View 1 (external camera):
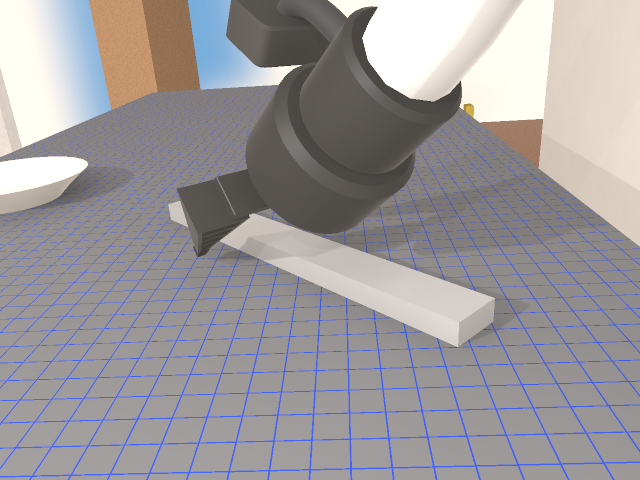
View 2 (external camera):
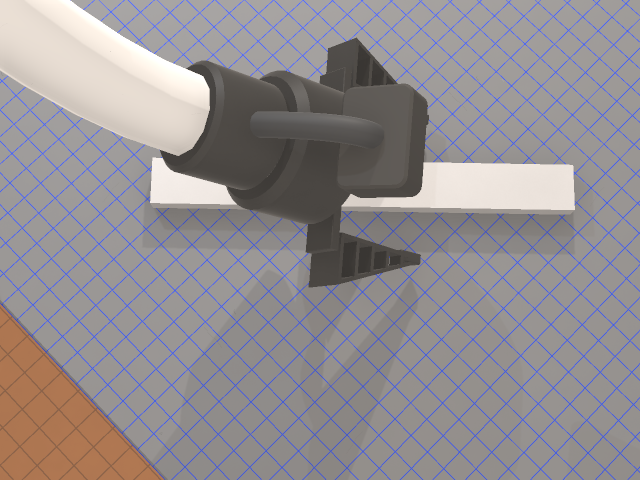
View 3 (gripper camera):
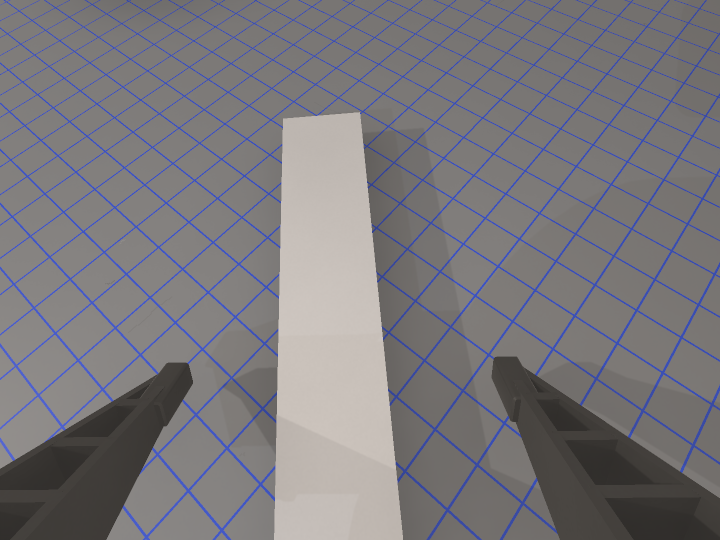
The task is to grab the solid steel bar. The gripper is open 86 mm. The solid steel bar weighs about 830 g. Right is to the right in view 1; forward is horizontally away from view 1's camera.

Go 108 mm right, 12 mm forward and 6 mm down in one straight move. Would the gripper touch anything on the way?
Yes.
